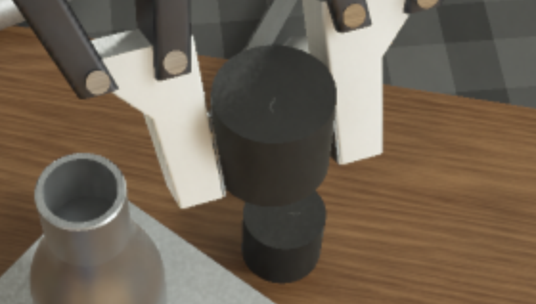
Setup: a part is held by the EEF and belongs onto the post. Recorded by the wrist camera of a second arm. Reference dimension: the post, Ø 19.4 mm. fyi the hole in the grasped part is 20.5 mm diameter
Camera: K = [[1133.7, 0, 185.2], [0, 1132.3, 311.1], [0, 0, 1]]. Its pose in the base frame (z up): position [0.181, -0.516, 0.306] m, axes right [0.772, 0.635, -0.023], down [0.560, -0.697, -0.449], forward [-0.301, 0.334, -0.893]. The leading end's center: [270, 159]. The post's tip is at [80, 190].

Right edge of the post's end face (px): [126, 187]
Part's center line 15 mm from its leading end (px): [272, 113]
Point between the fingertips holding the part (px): [273, 169]
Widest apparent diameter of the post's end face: 92 px
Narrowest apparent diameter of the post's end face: 77 px
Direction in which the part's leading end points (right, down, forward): [0.04, 0.48, 0.87]
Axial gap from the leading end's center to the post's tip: 1.7 mm
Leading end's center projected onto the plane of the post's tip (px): [270, 164]
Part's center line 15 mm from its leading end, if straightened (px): [274, 116]
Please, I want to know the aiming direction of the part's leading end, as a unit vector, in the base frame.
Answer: [0.04, -0.02, -1.00]
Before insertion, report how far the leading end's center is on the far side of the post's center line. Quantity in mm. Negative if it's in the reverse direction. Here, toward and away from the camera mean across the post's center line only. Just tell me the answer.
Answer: +3.9
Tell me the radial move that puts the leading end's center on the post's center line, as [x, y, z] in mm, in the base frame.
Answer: [-27.1, -29.9, 0.0]
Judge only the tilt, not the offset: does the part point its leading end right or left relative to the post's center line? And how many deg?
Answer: 1° right
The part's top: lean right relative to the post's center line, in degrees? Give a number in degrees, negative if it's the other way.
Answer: -1
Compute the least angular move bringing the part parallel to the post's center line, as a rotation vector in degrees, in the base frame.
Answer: [1, 2, 0]
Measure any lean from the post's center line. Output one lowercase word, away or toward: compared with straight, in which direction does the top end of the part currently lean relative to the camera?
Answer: away
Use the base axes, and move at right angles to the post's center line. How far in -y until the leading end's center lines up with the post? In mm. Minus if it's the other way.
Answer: +29.9
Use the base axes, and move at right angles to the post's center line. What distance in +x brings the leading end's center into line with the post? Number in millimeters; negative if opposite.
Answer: -27.1
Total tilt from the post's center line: 2°
